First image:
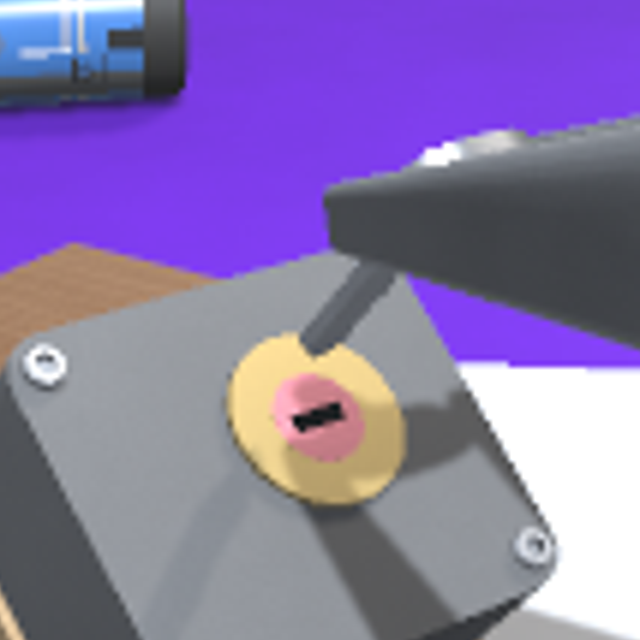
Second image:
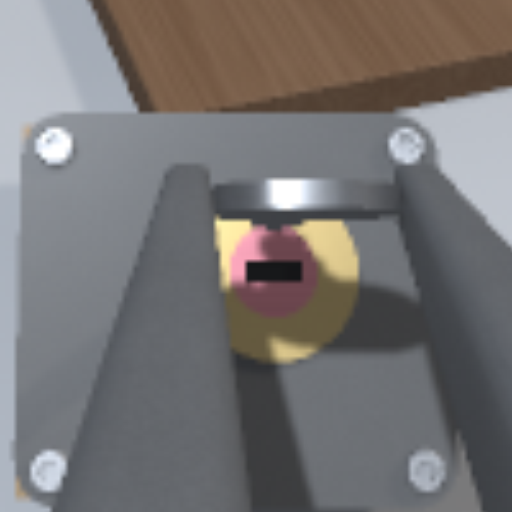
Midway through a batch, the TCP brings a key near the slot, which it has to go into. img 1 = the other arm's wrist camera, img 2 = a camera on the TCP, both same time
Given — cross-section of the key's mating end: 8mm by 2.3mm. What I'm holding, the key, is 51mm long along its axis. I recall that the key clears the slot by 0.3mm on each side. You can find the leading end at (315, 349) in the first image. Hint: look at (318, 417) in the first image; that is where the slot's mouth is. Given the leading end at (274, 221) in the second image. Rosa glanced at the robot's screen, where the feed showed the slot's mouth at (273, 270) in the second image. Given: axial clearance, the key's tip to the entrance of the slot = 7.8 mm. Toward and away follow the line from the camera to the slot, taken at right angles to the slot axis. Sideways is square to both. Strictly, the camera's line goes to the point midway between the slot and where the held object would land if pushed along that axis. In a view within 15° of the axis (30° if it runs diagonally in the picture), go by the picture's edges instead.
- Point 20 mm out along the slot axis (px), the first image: (380, 347)
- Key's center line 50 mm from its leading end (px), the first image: (487, 147)
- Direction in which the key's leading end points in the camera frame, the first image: [-0.51, 0.40, 0.76]
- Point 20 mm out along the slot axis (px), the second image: (286, 266)
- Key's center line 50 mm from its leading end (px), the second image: (314, 194)
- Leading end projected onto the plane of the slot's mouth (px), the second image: (269, 224)
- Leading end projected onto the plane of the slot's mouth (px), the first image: (292, 376)

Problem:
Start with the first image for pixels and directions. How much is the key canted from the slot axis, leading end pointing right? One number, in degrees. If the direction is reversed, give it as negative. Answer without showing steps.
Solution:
0

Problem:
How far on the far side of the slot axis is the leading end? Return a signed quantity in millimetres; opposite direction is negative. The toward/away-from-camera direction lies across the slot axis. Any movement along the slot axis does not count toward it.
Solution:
2.7

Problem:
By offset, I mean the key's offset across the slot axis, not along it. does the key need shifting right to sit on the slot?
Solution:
yes

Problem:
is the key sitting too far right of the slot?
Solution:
no
